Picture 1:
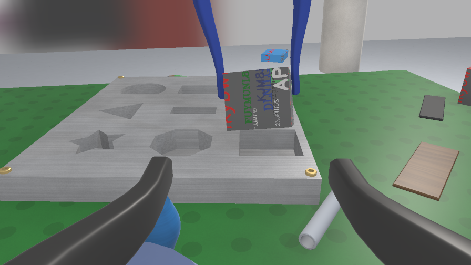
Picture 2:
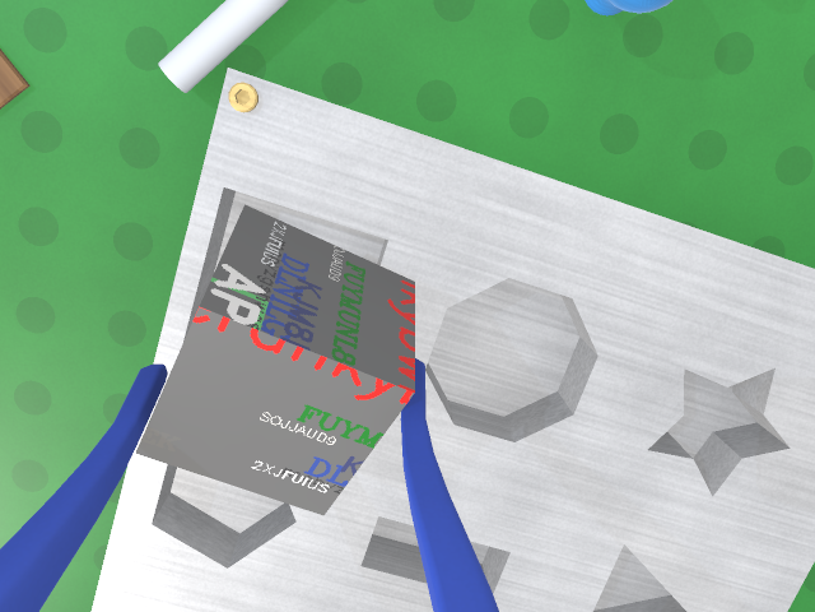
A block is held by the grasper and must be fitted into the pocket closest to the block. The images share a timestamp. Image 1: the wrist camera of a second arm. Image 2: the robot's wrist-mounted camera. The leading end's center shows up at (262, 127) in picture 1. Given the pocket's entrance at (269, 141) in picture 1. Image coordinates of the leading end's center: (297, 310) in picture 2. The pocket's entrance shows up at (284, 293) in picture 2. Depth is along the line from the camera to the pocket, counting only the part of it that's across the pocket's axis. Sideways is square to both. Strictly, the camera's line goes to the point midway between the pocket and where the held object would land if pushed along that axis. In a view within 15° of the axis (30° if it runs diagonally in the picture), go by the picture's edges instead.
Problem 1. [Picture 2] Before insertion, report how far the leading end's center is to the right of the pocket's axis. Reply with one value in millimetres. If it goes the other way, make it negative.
5
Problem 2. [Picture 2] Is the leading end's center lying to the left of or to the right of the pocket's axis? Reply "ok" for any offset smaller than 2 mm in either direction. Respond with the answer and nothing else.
right
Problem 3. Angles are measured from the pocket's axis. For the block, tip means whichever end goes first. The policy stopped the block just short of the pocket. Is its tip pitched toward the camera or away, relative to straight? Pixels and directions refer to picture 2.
Its tip is pitched toward the camera.
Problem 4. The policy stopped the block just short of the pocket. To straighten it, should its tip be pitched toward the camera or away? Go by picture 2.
Its tip should be pitched away from the camera.
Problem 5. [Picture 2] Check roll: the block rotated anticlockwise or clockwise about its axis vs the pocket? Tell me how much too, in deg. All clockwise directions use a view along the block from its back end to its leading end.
clockwise, 10°
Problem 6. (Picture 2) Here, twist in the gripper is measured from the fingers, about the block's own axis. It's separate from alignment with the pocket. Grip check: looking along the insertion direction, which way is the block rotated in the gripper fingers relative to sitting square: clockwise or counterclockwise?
Clockwise
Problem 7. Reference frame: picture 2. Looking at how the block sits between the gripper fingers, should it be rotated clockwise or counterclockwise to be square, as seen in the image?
Counterclockwise
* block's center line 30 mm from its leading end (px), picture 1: (259, 85)
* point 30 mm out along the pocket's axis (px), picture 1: (270, 102)
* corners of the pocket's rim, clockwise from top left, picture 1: (239, 129), (295, 129), (303, 156), (238, 155)
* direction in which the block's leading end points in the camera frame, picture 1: [0.07, 1.00, 0.06]
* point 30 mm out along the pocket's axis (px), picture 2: (264, 325)
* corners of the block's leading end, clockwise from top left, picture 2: (244, 204), (414, 281), (339, 396), (186, 337)
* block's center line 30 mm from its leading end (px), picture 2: (276, 394)
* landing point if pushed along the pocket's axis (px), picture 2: (302, 299)
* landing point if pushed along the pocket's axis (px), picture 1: (262, 141)
